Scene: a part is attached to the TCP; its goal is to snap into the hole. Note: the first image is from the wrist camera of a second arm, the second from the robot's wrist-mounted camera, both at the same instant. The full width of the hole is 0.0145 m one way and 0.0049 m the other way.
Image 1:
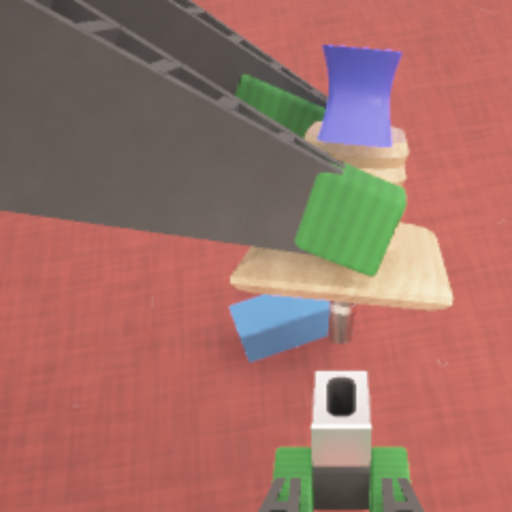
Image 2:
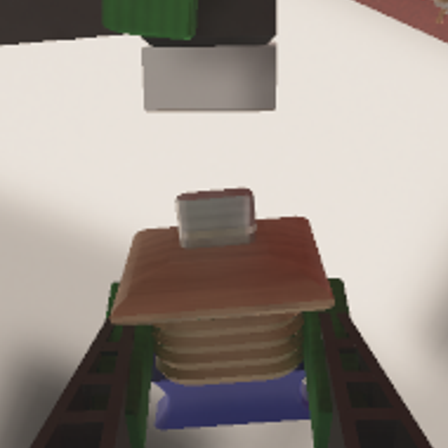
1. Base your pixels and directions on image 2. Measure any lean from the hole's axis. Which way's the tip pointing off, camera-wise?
Toward the camera.

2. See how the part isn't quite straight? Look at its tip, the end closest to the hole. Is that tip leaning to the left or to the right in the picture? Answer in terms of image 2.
Left

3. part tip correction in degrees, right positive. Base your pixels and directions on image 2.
4

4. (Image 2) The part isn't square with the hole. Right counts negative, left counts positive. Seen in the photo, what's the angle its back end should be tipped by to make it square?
4°
